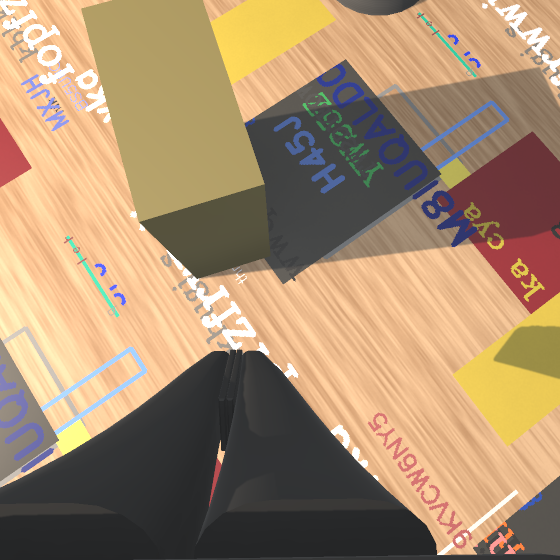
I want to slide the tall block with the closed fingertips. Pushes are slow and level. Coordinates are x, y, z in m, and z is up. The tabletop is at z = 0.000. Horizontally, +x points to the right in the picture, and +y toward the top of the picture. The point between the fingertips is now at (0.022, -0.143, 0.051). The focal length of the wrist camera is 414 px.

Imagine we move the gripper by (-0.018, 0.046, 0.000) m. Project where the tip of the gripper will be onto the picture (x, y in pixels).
(172, 188)

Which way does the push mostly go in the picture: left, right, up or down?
up

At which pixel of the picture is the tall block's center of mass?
(196, 159)

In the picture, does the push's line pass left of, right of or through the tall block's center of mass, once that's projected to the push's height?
Left of it

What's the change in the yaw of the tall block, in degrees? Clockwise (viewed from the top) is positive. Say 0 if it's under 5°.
13

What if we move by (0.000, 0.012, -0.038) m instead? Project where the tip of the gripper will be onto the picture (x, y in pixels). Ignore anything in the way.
(249, 332)

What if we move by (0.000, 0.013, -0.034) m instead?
(248, 326)

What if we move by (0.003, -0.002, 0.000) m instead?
(248, 381)

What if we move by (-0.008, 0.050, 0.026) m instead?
(190, 118)
